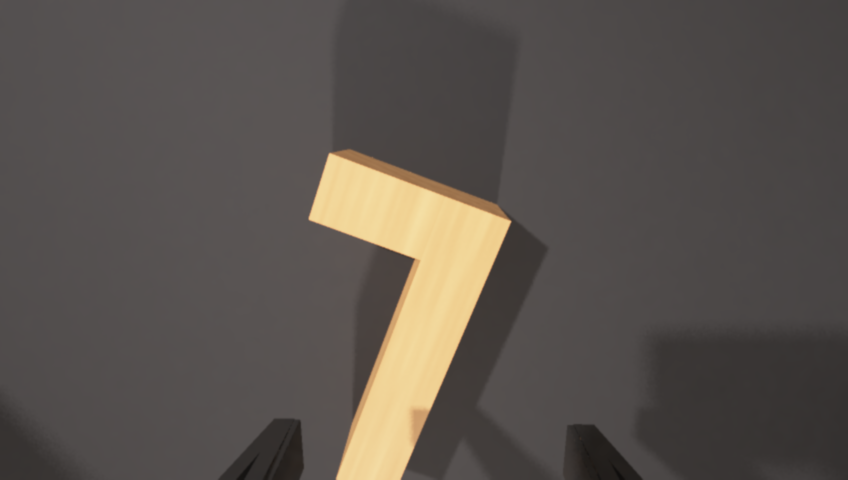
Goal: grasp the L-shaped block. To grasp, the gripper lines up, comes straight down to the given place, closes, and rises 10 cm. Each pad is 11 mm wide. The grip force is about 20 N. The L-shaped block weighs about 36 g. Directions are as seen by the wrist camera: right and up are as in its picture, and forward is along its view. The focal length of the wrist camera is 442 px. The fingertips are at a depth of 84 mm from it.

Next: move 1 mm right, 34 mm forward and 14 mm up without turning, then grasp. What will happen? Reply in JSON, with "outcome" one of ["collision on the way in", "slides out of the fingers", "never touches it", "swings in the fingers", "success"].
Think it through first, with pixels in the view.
Open fingertips: (340, 333) and (526, 335)
Their height above the table: 29 mm
Way in: clear.
Between the pads: nothing. They close 3 mm short of it.
Answer: {"outcome": "never touches it"}
